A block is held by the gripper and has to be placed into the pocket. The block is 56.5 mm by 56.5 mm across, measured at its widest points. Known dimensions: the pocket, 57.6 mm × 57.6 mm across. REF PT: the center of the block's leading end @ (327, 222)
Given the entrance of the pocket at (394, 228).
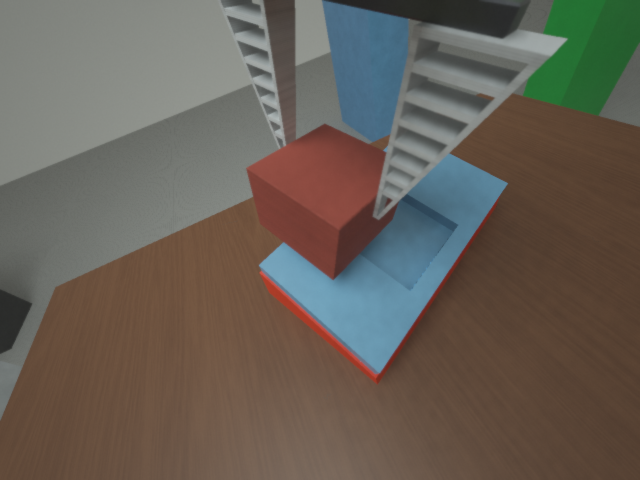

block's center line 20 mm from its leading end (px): (328, 197)
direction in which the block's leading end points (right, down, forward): [-0.02, 0.61, 0.79]
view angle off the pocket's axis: 36 deg
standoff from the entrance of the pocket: 6.9 mm
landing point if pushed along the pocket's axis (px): (326, 228)
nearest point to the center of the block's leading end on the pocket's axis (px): (397, 222)
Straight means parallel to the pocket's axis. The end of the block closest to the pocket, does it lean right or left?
It leans right.
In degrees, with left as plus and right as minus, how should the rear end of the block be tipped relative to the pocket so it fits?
-2°
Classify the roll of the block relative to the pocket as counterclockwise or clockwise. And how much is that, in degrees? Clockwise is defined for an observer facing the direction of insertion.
0 deg
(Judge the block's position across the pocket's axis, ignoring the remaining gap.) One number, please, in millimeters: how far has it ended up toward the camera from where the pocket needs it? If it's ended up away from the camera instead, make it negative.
+12.5 mm
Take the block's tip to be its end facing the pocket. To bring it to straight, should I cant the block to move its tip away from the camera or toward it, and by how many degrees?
Tip away from the camera, 8°
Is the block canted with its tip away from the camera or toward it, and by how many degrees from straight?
Tip toward the camera, 8°
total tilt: 8 deg
